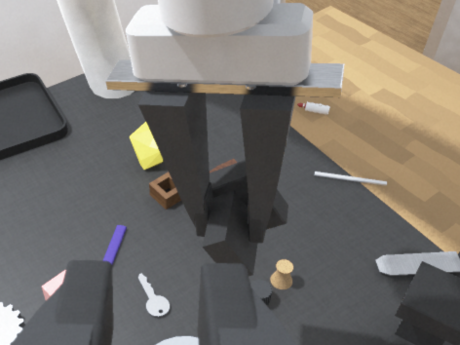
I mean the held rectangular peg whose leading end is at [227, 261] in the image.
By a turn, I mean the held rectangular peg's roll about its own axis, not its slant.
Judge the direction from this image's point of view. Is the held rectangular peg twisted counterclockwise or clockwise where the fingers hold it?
Counterclockwise
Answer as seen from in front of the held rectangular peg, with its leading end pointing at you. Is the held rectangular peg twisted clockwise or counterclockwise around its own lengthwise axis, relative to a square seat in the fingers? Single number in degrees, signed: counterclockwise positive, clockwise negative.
28
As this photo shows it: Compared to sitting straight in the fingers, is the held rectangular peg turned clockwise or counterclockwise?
Counterclockwise
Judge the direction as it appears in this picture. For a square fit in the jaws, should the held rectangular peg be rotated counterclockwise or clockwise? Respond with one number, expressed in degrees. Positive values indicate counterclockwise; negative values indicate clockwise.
-28
